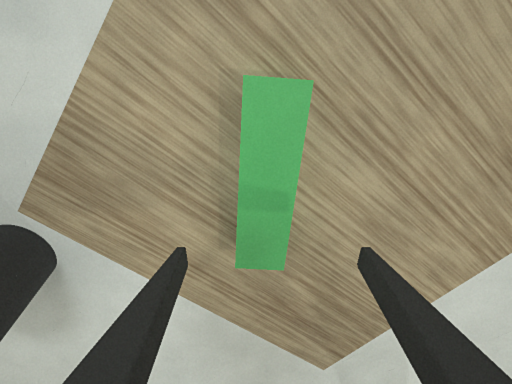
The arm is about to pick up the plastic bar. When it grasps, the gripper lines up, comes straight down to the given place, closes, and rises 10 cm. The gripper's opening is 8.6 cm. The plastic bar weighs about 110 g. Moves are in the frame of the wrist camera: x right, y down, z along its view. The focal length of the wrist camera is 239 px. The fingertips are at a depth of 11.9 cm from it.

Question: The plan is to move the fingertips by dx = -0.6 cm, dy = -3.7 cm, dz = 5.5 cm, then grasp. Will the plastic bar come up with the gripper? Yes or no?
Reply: Yes

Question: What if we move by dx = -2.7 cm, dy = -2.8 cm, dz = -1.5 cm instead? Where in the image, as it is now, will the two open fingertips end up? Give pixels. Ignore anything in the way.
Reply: (115, 201) and (313, 201)

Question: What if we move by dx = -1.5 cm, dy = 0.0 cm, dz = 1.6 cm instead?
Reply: (168, 248) and (320, 248)

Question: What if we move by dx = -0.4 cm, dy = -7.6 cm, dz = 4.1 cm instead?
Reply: (198, 126) and (326, 127)

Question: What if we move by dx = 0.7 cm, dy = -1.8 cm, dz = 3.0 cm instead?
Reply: (212, 214) and (349, 214)

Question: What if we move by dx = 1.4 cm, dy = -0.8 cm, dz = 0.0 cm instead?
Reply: (214, 239) and (386, 239)

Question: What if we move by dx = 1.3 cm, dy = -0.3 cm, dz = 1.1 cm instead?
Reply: (216, 245) and (373, 245)
